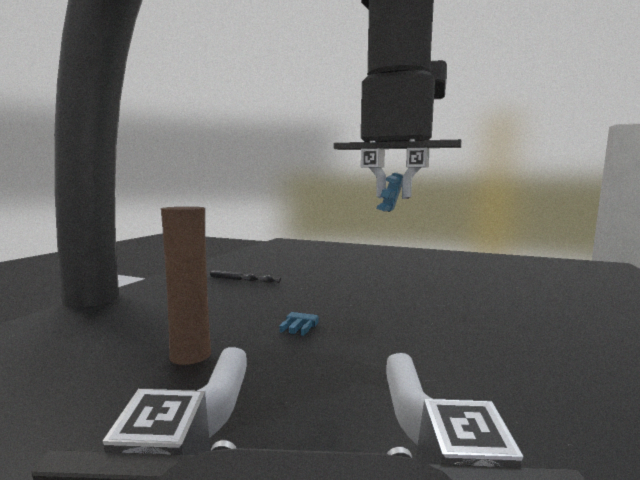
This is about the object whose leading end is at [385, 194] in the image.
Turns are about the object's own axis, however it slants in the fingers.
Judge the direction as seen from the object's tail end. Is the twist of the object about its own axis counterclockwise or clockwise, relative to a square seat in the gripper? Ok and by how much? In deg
counterclockwise, 16.7 deg

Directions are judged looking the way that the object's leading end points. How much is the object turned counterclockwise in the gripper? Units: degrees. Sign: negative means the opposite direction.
16.7

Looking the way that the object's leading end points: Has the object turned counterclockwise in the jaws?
yes
